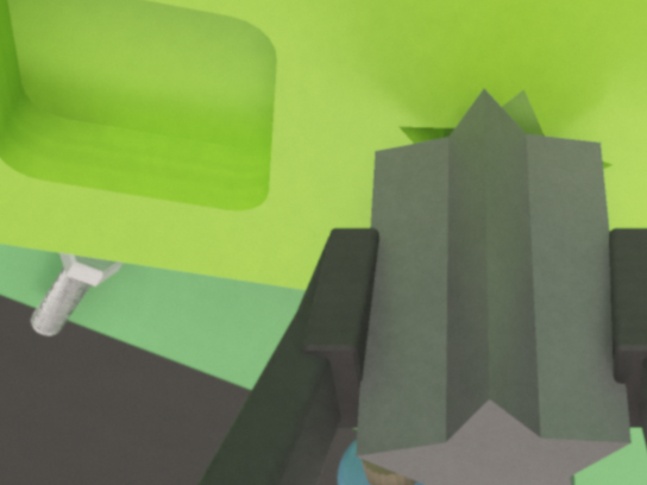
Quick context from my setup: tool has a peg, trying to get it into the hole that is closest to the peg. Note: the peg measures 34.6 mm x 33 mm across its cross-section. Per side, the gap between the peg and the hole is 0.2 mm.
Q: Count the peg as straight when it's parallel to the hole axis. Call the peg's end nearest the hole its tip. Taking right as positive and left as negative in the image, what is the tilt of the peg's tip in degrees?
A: -4°
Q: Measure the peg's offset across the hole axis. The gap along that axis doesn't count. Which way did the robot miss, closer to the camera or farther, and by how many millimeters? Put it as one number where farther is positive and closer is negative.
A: -6 mm
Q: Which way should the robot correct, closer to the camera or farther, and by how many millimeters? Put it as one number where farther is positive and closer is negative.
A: +6 mm
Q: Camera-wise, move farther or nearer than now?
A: Farther
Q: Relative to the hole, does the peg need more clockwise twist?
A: Yes.
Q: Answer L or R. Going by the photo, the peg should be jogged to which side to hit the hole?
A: R
